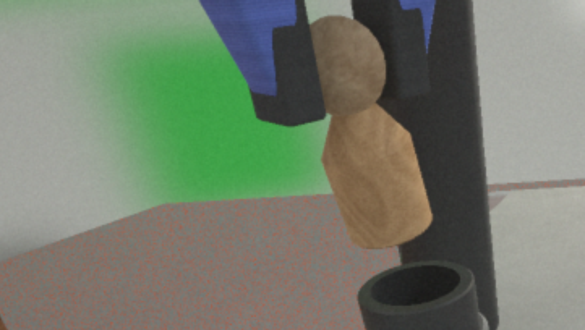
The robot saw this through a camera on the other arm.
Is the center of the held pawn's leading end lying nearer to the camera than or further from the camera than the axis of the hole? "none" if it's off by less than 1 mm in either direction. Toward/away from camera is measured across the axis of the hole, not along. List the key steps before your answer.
Leading end at (391, 228), hole at (415, 284)
Gap along the axis ≈ 9.3 mm
Pushed straight in, it lands at (400, 272)
Its miss has a component of 14.6 px further from the camera
Scale that way ≈ 2.02 px/mm
Offset = 14.6 / 2.02 = 7.2 mm
Final answer: Further

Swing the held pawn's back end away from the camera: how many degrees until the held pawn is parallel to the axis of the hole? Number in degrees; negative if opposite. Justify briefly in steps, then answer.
If it were straight, the held pawn would be seen about 71° from end-on
It's seen about 66° from end-on
Its back end leans 71 - 66 = 5° nearer to the camera, so its leading end points further from the camera
Final answer: 5

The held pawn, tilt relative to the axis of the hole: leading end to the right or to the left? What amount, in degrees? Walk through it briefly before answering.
Leading end at (391, 228)
30 mm back along its center line: (339, 64)
If it were straight, that would be at (355, 57)
The difference has a component of 17.2 px to the left
At about 6.03 px/mm, that's 17.2 / 6.03 = 2.9 mm
Its back end leans asin(2.9 / 30) = 6° that way, so its leading end points to the right
Final answer: Right, 6 degrees
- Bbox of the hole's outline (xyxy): [370, 265, 460, 305]
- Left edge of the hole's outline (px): (370, 293)
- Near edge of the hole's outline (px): (419, 304)
